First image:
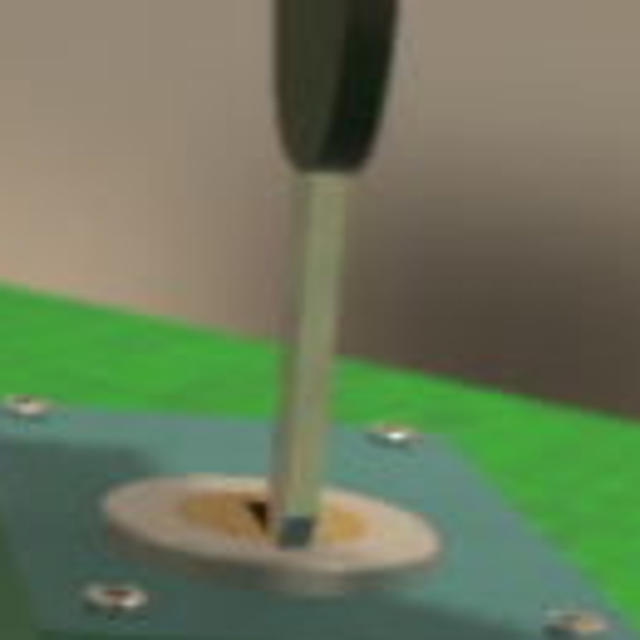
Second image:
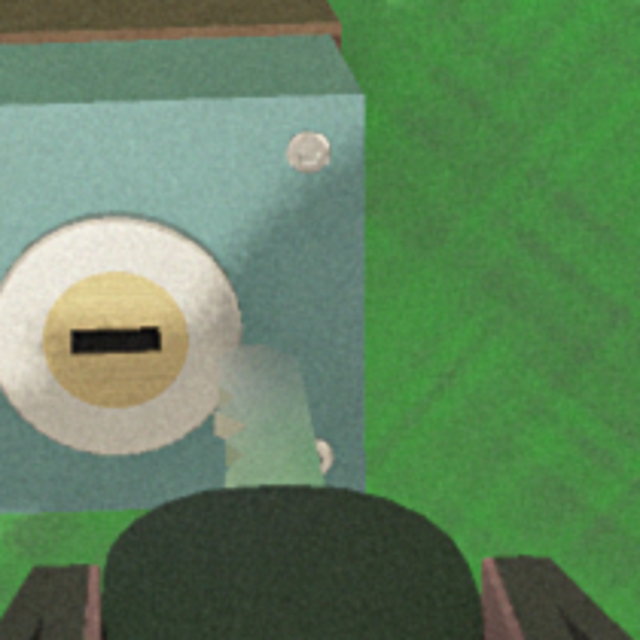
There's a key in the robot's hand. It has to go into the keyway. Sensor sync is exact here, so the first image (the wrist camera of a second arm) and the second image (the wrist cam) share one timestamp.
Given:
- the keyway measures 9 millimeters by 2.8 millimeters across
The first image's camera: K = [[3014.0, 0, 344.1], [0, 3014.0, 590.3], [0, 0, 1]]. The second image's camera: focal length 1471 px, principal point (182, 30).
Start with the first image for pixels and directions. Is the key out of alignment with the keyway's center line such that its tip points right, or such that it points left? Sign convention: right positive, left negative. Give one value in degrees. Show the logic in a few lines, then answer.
Tip at (288, 543)
30 mm back along its center line: (323, 111)
If it were straight, that would be at (339, 112)
The difference has a component of 15.8 px left
At about 14.93 px/mm, that's 15.8 / 14.93 = 1.1 mm
Its rear end leans asin(1.1 / 30) = 2° that way, so its tip points right
So: 2

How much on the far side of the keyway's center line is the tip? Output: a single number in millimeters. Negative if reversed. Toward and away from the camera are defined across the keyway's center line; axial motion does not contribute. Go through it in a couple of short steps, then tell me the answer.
The first image: tip at (288, 543), keyway at (271, 517)
The second image: tip at (251, 355), keyway at (115, 340)
Let g be the gap along the axis, d the offset away from the first image's camera, and s the offset to the right in the first image
s ≈ 1.4 mm
In the first image it looks -1.7 mm out along the axis: 0.97 g + 0.24 d = -1.7
In the second image it looks 13.4 mm across the axis (right is positive): -0.99 d + 0.12 s = 13.4
Solving: g = 1.6 mm, d = -13.4 mm
So: -13.4

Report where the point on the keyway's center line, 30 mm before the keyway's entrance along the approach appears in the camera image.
(318, 112)

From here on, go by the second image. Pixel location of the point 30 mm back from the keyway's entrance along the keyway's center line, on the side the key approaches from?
(105, 497)

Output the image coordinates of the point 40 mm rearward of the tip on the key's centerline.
(289, 610)

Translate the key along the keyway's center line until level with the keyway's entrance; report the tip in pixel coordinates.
(250, 349)

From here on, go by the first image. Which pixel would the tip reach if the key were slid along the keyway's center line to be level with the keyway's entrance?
(285, 564)
